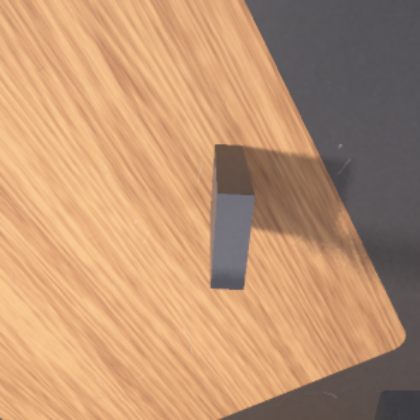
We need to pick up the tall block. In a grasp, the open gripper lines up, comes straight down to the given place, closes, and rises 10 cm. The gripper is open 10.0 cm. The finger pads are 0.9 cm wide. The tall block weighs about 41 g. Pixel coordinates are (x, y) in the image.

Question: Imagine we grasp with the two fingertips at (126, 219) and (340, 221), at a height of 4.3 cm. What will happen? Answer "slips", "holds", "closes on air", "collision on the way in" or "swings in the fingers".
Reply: holds
